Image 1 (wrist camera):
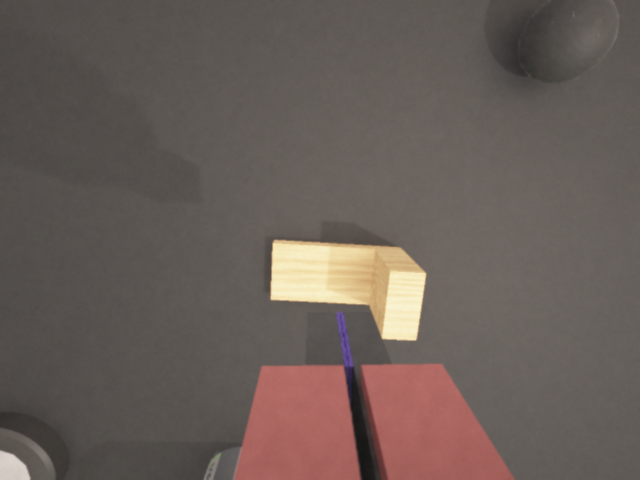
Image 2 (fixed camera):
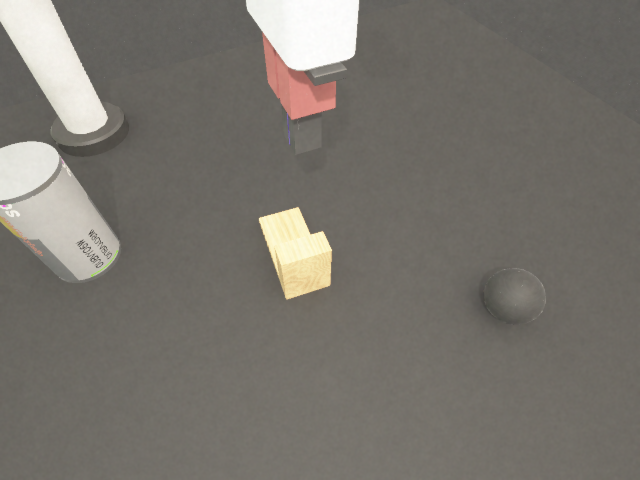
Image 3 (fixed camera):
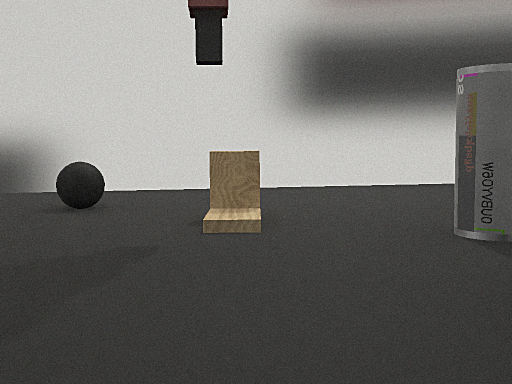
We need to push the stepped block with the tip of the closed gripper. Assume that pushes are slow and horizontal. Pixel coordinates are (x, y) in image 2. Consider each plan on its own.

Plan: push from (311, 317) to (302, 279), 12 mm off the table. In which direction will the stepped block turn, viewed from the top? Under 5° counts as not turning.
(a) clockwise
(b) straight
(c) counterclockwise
b

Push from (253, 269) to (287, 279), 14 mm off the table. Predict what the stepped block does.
It slides, and turns counterclockwise by about 35° (seen from above).

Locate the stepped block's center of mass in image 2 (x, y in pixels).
(298, 257)

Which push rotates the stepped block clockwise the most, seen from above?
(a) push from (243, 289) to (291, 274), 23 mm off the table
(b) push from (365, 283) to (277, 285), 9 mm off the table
(b)

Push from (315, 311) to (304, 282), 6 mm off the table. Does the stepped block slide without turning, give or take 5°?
Yes.
